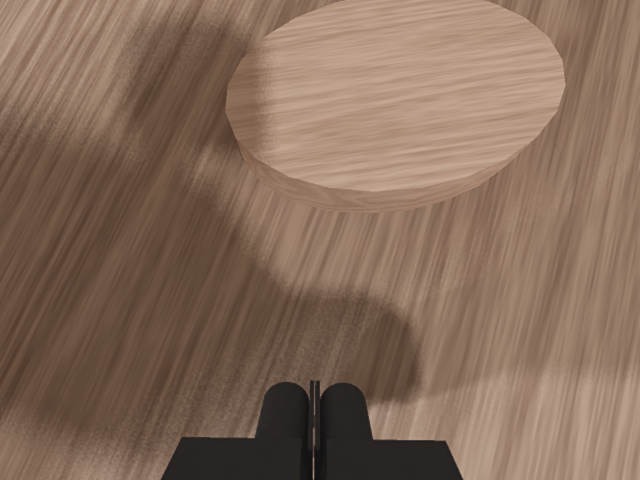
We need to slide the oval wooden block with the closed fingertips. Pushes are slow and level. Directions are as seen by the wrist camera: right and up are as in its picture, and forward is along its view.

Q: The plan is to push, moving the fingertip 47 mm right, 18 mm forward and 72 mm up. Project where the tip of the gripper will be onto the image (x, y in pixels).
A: (474, 144)

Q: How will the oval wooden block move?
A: It slides, and turns counterclockwise by about 25° (seen from above).

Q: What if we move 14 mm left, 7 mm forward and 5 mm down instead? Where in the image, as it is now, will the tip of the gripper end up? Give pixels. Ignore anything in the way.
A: (261, 422)

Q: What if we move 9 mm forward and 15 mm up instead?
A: (314, 343)

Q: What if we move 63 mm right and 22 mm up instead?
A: (562, 325)
